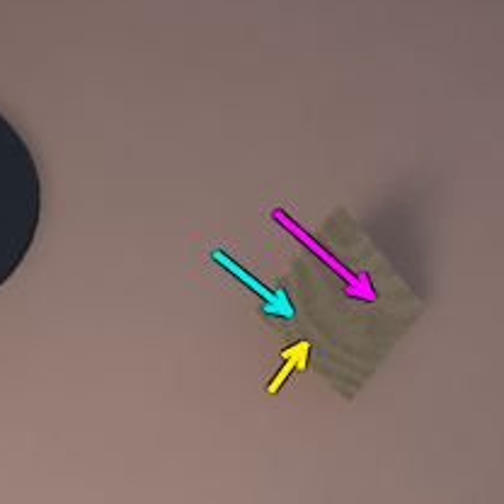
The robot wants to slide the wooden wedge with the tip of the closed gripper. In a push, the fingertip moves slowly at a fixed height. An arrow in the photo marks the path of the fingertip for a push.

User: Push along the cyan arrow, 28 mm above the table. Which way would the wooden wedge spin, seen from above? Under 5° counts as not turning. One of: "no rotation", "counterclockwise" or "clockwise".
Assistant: counterclockwise
